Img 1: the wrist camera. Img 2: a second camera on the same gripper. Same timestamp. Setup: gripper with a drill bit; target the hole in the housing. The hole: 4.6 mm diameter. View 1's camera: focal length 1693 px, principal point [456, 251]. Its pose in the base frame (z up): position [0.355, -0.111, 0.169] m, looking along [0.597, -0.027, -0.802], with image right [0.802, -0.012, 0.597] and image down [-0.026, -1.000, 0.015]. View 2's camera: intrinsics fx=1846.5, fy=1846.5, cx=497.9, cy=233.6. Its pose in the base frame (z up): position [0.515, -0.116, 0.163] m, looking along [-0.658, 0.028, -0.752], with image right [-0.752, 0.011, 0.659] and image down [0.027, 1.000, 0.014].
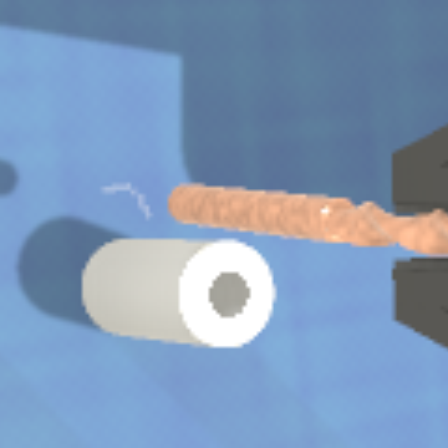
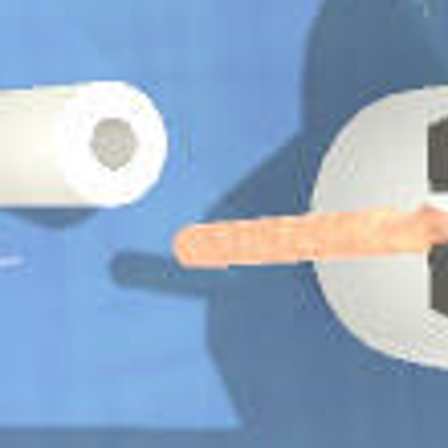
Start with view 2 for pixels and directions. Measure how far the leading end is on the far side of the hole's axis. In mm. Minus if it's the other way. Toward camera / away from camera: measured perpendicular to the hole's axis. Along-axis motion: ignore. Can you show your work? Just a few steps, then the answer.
View 2: leading end at [189, 246], hole at [114, 143]
View 1: leading end at [183, 203], hole at [229, 294]
Let g be the gap along the axis, d the offset away from view 2's camera, and s the offset downward in view 2
s ≈ 8.9 mm
In view 2 it looks 5.9 mm out along the axis: 0.49 g + 0.87 d - 0.05 s = 5.9
In view 1 it looks -4.9 mm out along the axis: 0.49 g - 0.87 d - 0.08 s = -4.9
Solving: g = 2.2 mm, d = 6.1 mm
Final answer: 6.1
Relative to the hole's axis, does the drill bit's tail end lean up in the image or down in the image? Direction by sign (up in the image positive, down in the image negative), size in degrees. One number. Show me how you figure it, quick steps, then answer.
Leading end at [189, 246]
30 mm back along its center line: [407, 230]
If it were straight, that would be at [405, 254]
The difference has a component of 23.8 px up in the image
At about 13.46 px/mm, that's 23.8 / 13.46 = 1.8 mm
Its tail end leans asin(1.8 / 30) = 3° that way, so its leading end points down in the image
Final answer: 3
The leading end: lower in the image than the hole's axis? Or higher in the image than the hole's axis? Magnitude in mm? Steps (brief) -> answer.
Leading end at [189, 246], hole at [114, 143]
Gap along the axis ≈ 2.2 mm
Pushed straight in, it lands at [176, 246]
Its miss has a component of 103.1 px down in the image
Scale that way ≈ 11.6 px/mm
Offset = 103.1 / 11.6 = 8.9 mm
Final answer: lower, 8.9 mm
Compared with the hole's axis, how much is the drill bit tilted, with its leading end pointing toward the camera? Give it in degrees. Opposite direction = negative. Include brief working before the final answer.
If it were straight, the drill bit would be seen about 32° from end-on
It's seen about 32° from end-on
Its tail end leans 32 - 32 = 0°
Final answer: 0
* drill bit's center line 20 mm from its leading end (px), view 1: [291, 215]
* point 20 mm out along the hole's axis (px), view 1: [340, 302]
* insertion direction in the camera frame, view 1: [-0.60, -0.01, 0.80]
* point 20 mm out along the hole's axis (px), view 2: [244, 137]
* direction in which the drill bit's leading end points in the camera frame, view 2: [-0.66, 0.05, 0.75]
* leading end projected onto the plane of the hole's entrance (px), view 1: [173, 203]
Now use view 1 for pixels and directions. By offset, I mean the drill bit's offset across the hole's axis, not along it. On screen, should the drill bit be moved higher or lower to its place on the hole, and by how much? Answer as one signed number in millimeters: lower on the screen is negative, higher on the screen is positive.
-8.6 mm
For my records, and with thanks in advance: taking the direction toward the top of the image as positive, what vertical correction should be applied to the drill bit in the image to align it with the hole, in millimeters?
-8.6 mm
